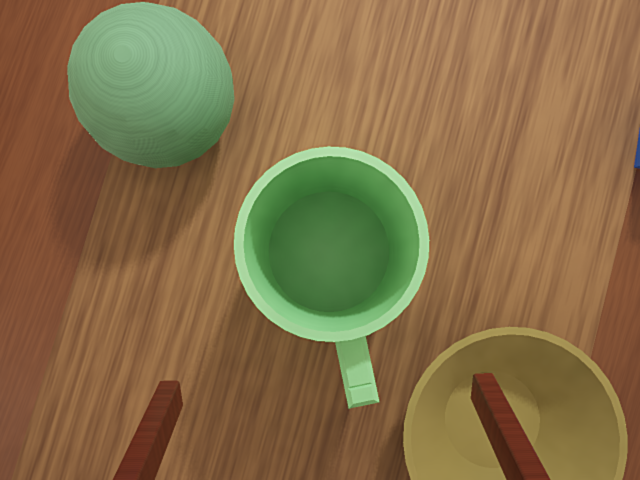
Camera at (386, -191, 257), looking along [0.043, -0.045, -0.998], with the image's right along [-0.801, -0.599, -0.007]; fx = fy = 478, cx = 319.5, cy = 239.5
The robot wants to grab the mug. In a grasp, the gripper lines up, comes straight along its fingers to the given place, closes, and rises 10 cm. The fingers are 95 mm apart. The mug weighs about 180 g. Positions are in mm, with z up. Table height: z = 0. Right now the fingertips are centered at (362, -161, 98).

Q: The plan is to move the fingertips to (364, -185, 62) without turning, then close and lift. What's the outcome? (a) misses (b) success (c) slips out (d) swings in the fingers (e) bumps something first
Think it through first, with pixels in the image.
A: Open fingertips: (240, 317) and (475, 311)
Their height above the table: 62 mm
Way in: clear.
The fingers overlap it by 23 mm from their tips.
Width at the pads: 32 mm
Once gripped, the pads press on it head-on.
Weight: about 180 g
Center of mass: (332, 262)
The pads can hold that.
Answer: b

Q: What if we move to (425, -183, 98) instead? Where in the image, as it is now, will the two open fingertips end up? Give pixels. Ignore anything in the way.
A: (74, 223) and (357, 216)

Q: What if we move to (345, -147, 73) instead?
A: (214, 434) and (467, 429)
